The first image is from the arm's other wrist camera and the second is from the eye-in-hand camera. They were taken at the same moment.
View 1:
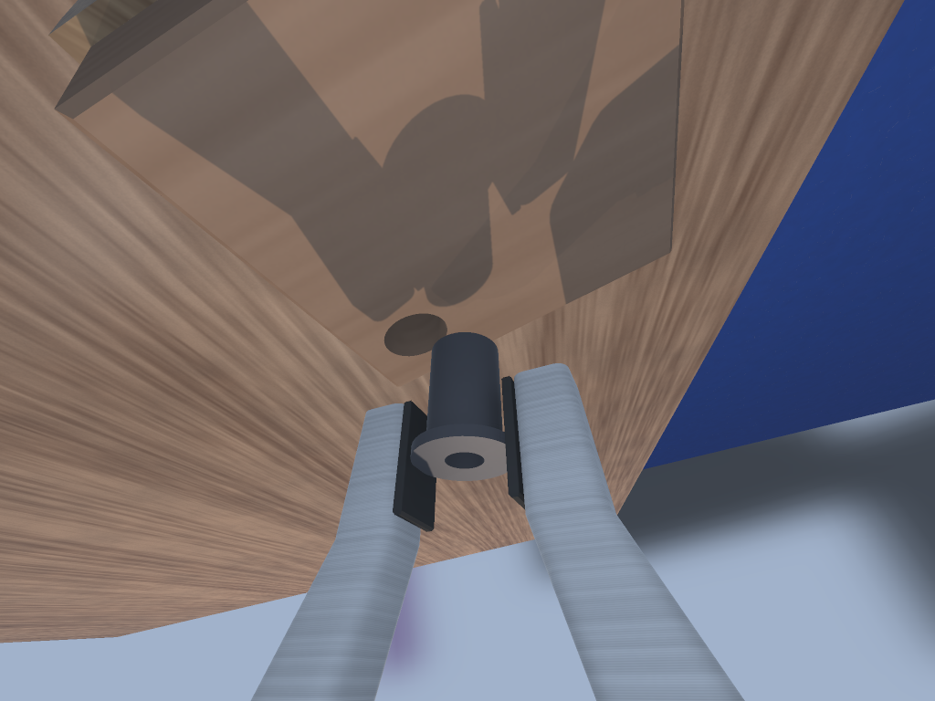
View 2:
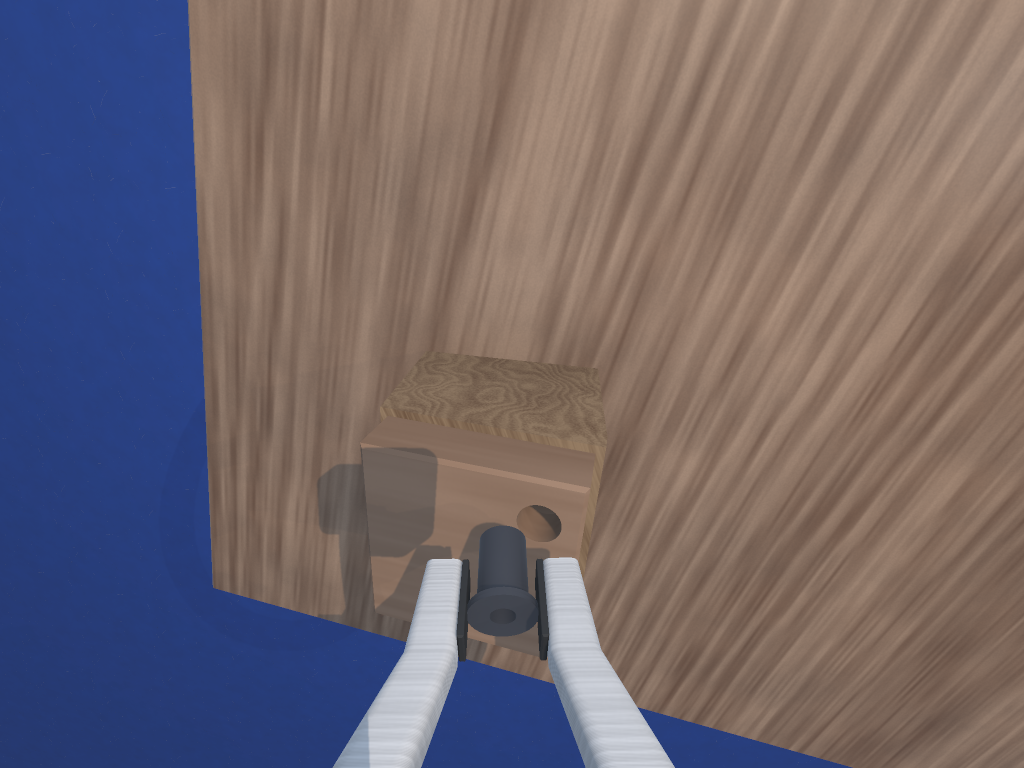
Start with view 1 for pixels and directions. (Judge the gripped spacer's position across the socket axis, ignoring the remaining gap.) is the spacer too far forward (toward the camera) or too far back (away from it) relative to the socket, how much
too far forward, 2.2 mm
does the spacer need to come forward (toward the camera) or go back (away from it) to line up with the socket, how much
back, 2.2 mm
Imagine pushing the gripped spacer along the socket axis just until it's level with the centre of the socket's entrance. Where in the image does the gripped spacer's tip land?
[451, 317]
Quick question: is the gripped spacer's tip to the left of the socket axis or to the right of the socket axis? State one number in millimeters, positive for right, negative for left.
+8.1
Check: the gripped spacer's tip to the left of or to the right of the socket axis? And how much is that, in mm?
right, 8.1 mm
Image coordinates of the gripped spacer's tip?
[465, 353]
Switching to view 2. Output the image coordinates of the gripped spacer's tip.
[502, 541]
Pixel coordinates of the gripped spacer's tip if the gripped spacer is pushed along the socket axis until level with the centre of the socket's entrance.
[511, 518]
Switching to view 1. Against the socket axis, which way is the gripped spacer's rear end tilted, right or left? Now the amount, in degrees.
left, 17°
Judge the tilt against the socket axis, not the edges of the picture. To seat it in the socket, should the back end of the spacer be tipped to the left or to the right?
right
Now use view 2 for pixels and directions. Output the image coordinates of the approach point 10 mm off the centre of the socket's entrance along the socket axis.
[532, 548]
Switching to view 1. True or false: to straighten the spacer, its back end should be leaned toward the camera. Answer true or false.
false
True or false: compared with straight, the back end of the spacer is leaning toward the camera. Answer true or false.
true
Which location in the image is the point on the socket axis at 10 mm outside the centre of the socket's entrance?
[427, 374]
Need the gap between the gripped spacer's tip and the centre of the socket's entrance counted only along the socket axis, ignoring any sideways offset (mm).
9.7 mm
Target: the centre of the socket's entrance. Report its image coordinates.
[416, 335]
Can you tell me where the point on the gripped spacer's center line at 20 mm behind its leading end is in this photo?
[464, 450]
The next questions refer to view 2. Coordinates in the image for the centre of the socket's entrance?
[538, 524]
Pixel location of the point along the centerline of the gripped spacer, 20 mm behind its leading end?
[502, 609]
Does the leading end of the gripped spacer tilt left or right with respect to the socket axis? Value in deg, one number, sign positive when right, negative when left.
-16
